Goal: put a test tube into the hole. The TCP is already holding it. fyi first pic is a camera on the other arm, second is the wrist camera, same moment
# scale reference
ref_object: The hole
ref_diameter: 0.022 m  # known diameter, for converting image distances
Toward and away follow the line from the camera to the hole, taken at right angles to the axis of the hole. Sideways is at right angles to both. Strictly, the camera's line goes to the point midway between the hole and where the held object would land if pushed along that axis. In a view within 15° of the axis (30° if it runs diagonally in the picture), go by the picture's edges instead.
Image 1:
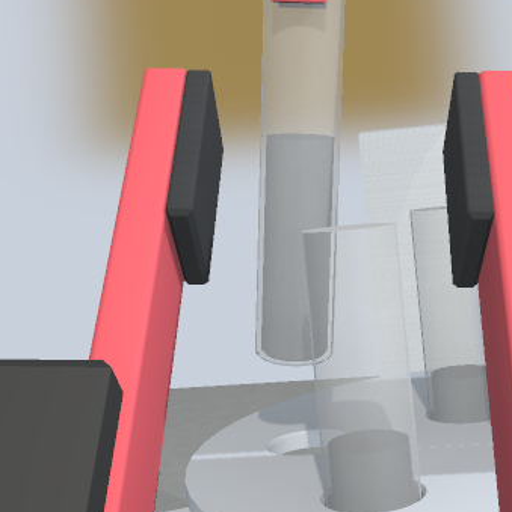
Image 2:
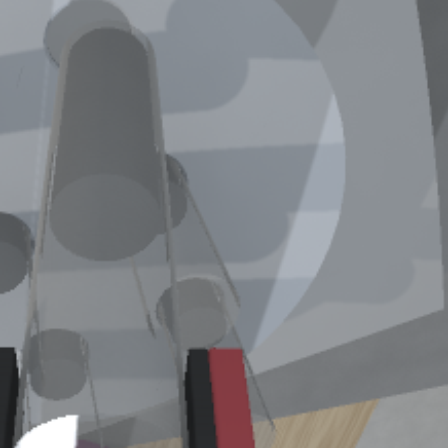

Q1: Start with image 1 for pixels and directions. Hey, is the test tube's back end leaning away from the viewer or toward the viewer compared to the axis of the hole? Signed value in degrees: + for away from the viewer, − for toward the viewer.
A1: -9
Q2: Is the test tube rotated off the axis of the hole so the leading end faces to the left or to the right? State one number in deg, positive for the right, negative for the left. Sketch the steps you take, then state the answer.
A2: Leading end at (294, 354)
50 mm back along its center line: (299, 174)
If it were straight, that would be at (277, 173)
The difference has a component of 21.1 px to the right
At about 3.67 px/mm, that's 21.1 / 3.67 = 5.7 mm
Its back end leans asin(5.7 / 50) = 7° that way, so its leading end points to the left
Final answer: -7
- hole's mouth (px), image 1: (309, 441)
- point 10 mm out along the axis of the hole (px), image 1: (305, 405)
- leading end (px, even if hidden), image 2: (108, 60)
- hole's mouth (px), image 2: (90, 40)
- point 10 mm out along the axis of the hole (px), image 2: (94, 51)
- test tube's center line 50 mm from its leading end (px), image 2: (105, 183)
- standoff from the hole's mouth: 23.7 mm
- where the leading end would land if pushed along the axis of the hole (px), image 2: (95, 32)
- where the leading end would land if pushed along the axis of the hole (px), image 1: (301, 441)
